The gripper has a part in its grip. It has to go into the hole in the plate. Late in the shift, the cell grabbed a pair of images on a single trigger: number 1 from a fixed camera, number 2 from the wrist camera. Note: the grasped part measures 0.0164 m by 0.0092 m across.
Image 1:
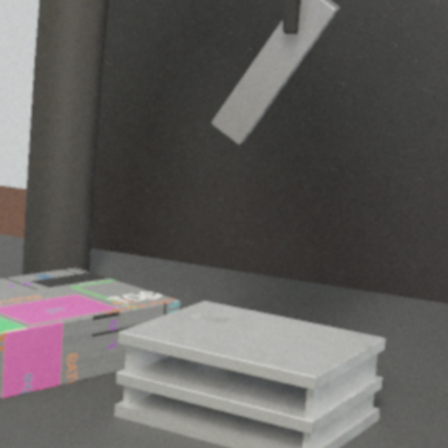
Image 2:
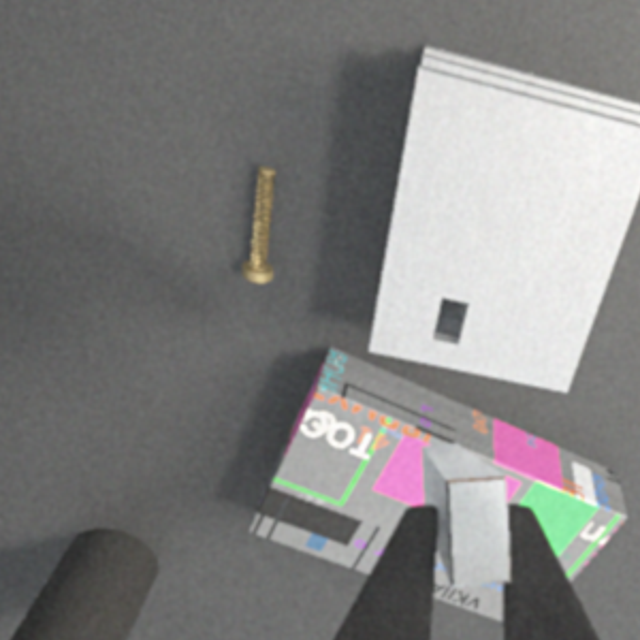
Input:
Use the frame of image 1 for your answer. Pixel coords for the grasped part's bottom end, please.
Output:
(227, 132)
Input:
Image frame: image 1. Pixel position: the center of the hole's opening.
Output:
(210, 318)
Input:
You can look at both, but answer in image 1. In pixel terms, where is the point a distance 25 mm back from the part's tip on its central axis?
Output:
(257, 90)
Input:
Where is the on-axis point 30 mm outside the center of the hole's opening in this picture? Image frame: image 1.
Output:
(214, 256)
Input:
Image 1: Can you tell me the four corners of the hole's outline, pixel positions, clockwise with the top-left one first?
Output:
(190, 316), (200, 312), (231, 319), (221, 323)
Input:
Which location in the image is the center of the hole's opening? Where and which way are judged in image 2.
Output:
(450, 321)
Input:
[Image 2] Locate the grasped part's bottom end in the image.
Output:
(440, 476)
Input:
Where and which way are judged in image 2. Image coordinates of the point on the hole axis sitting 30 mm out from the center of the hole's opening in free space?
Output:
(447, 365)
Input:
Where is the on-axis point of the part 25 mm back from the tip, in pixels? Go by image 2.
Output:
(448, 489)
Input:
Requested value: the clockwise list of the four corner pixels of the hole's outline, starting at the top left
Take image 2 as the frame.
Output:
(441, 297), (469, 303), (458, 345), (432, 339)
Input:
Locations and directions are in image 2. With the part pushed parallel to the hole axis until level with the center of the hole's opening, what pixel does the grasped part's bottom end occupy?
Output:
(452, 314)
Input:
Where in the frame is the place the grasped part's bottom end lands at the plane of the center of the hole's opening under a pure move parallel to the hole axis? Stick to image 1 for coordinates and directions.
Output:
(215, 319)
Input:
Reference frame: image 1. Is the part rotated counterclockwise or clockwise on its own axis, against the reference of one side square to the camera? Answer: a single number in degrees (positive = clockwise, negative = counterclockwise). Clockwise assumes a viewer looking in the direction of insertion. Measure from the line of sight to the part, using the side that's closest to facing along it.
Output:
+7.5
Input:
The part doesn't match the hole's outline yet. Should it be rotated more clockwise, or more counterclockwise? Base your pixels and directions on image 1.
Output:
It should be rotated more clockwise.
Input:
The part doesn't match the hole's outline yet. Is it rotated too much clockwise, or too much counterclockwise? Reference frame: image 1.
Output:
It's rotated too much counterclockwise.
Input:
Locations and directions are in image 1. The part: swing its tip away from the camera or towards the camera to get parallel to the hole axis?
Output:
Towards
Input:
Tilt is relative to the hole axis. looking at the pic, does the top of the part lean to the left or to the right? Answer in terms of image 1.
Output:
right
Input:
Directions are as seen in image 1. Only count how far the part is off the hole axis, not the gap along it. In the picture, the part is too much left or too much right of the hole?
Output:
Too much right
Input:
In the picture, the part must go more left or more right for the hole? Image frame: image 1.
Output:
More left
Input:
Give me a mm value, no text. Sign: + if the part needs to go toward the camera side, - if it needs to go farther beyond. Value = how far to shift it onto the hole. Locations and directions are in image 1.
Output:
-1.5
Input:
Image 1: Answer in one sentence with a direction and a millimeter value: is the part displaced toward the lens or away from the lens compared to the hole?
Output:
It is displaced 1.5 mm toward the lens.
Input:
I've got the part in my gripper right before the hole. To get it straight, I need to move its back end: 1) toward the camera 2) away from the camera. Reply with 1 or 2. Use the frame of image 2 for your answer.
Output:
2
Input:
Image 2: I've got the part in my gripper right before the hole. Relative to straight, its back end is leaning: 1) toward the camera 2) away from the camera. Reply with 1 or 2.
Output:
1
